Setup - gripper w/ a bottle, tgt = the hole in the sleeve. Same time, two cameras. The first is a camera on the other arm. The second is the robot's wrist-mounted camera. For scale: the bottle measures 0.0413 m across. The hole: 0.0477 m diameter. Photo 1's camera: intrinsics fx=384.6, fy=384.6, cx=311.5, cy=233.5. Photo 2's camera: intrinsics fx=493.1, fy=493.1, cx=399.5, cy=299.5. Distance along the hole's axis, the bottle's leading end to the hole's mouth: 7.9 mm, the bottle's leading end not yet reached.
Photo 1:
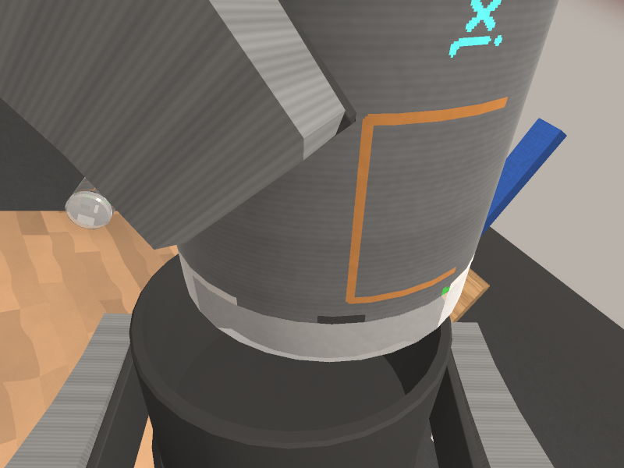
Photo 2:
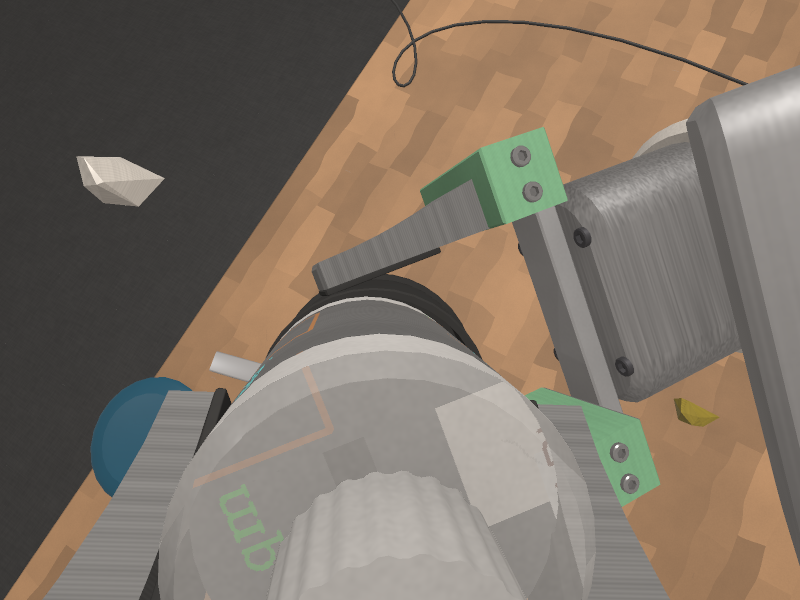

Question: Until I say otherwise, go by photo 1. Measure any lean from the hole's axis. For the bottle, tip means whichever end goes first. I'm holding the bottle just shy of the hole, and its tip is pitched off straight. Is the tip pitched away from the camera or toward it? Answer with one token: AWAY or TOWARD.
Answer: AWAY
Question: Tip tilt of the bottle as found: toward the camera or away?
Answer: As found, the tip is tilted 4° away from the camera.
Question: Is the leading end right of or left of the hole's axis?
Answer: Right
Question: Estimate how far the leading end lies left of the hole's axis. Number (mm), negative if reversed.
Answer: -4.2
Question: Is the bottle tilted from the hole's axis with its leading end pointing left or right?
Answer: Right
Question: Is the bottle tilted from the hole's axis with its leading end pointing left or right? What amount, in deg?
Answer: 2° right
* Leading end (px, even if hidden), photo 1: (322, 258)
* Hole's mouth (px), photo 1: (294, 295)
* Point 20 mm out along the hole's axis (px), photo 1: (297, 185)
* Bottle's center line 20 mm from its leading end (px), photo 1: (327, 135)
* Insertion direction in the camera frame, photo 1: [-0.05, 0.85, 0.52]
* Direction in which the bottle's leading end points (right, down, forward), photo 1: [-0.02, 0.82, 0.58]
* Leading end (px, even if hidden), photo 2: (366, 398)
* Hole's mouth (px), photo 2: (374, 405)
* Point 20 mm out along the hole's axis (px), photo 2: (371, 441)
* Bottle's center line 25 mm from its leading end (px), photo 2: (372, 448)
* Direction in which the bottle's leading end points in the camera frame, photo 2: [-0.10, -0.10, 0.99]
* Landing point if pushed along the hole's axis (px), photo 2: (368, 387)
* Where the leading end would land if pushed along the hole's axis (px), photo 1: (319, 296)
